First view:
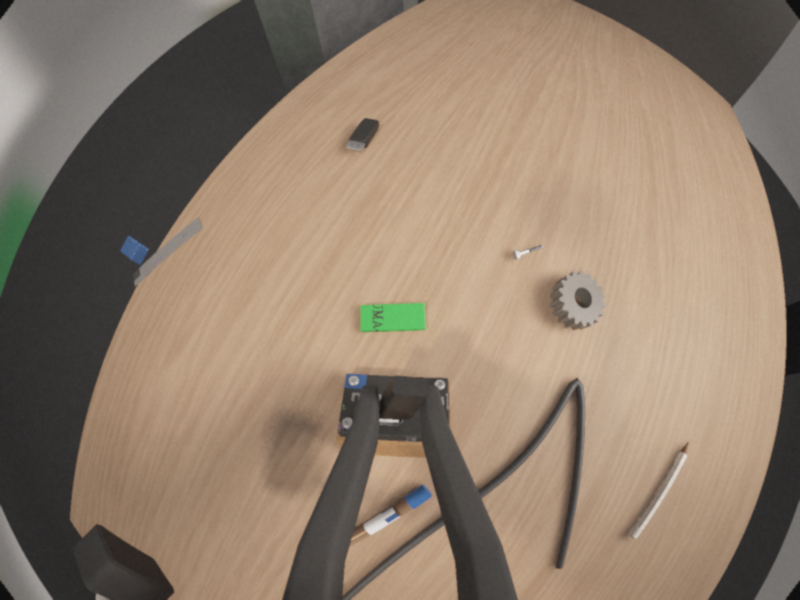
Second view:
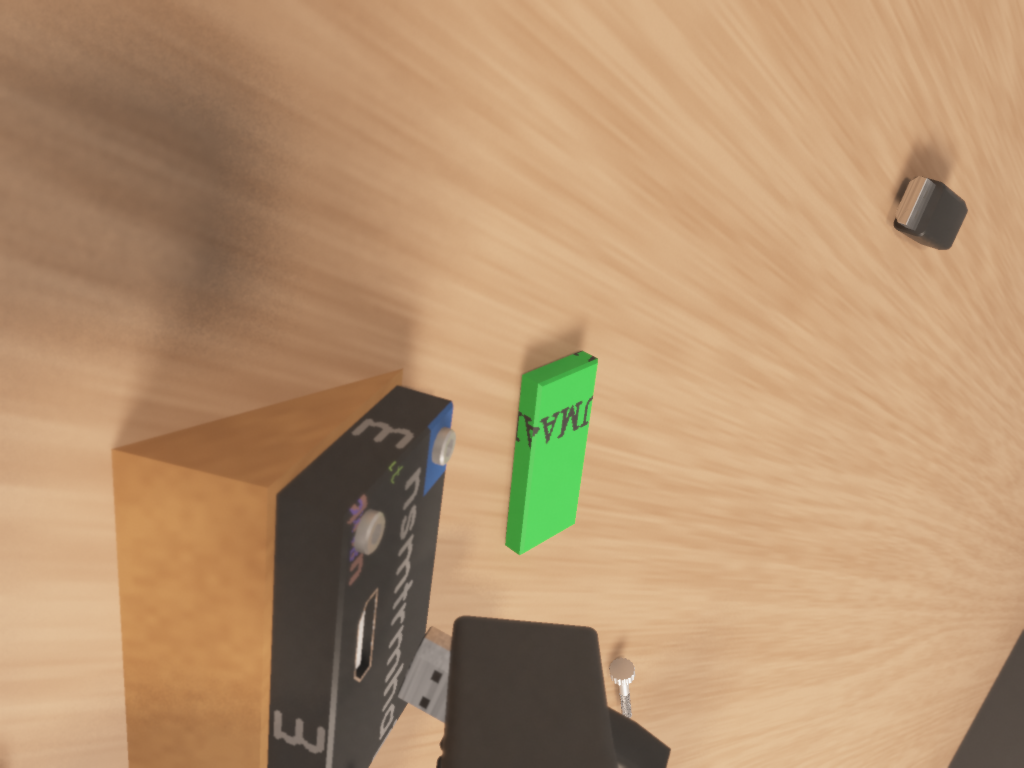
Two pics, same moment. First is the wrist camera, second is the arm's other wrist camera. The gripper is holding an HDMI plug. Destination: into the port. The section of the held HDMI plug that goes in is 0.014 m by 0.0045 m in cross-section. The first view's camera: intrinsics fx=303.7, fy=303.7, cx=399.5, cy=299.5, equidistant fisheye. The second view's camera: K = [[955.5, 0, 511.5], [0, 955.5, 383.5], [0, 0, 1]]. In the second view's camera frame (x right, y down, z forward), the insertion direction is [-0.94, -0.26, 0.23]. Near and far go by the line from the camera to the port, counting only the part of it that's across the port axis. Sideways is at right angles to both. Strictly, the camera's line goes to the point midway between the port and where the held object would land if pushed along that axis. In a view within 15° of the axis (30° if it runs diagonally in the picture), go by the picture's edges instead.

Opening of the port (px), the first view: (388, 420)
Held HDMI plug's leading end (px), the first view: (391, 415)
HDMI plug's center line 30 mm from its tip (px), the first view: (404, 394)
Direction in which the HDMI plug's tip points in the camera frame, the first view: [-0.23, 0.65, 0.73]
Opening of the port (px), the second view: (365, 639)
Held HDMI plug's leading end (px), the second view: (411, 665)
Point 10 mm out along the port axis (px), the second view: (426, 660)
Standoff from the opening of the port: 7.8 mm
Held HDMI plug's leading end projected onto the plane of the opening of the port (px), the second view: (364, 648)
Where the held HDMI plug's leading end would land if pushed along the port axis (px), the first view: (391, 420)
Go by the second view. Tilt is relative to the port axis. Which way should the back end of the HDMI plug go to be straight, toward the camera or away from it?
Toward the camera, by 9°.
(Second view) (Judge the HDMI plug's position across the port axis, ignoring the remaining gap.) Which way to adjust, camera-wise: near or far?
Near.
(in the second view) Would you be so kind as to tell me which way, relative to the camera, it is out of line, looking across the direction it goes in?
Away from the camera
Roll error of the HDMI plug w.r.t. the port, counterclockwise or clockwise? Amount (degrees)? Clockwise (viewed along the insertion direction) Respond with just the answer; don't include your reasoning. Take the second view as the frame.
Counterclockwise, 3°
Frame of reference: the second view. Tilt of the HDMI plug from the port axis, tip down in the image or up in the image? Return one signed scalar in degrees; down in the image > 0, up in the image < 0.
-9
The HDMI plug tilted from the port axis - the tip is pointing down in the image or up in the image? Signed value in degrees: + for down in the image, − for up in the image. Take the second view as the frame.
-9
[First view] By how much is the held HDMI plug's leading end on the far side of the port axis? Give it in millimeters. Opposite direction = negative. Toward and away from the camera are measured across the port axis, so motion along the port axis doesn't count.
-0.3
